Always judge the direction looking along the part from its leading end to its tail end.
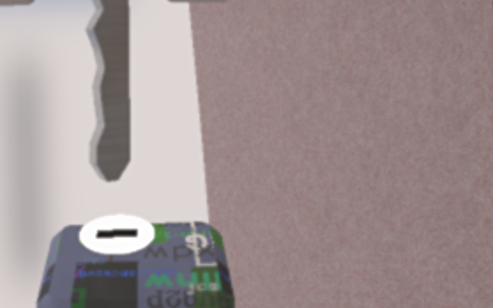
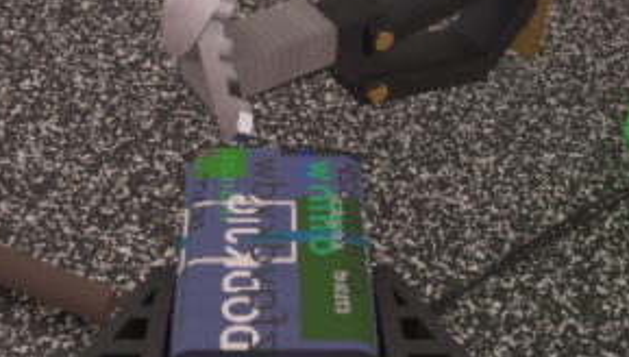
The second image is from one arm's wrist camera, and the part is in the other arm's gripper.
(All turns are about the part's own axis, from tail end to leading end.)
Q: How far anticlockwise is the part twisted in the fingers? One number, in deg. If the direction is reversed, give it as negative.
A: -31
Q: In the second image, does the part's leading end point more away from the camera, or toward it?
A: toward
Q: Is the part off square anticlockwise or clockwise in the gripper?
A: clockwise
